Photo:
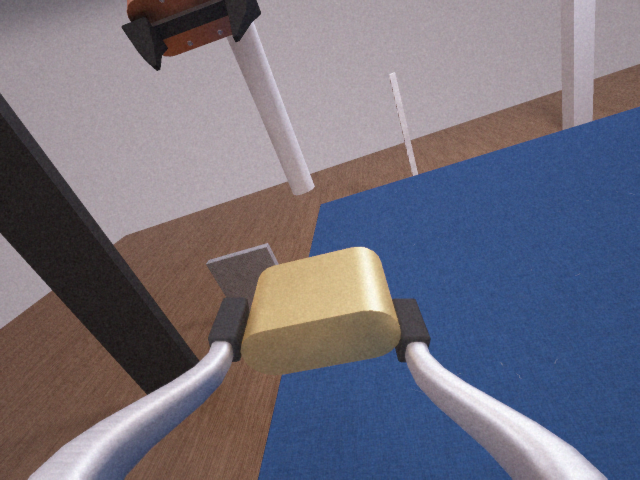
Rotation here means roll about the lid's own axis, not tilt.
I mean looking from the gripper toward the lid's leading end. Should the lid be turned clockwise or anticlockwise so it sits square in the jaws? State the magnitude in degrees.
15.9 degrees clockwise
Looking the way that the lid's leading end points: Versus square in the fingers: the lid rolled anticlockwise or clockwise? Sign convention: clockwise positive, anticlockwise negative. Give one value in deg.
-15.9
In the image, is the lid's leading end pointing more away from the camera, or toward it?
Away
